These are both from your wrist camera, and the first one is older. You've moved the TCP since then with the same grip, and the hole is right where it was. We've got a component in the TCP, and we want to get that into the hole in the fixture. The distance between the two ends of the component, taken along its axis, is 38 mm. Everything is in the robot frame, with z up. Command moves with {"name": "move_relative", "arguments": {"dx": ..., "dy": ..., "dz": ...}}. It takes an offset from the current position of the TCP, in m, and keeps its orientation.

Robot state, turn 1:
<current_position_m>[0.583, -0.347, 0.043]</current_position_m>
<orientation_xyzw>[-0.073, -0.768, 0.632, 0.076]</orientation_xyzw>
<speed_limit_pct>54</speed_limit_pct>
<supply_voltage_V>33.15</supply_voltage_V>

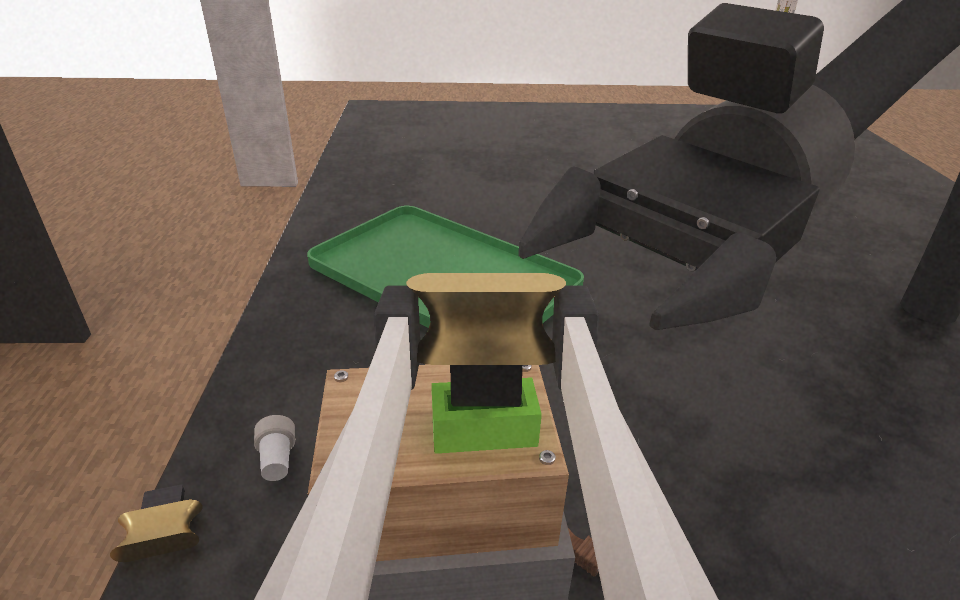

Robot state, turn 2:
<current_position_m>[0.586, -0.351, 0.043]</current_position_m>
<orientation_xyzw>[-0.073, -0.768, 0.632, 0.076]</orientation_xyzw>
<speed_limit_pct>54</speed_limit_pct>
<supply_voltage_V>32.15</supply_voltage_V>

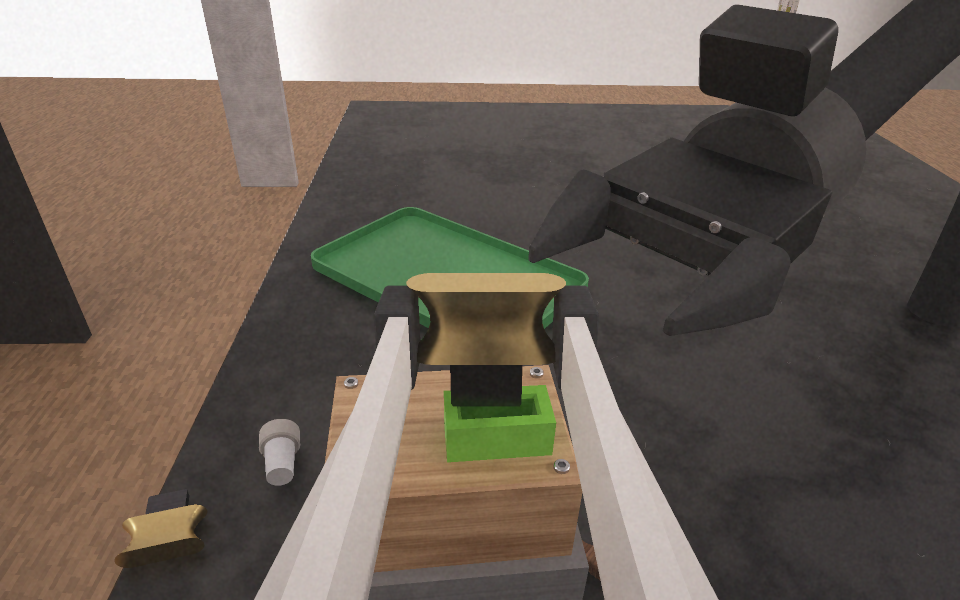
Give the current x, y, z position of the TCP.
[0.586, -0.351, 0.043]

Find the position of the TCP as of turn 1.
[0.583, -0.347, 0.043]

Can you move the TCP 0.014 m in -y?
{"name": "move_relative", "arguments": {"dx": 0.000, "dy": -0.014, "dz": 0.000}}
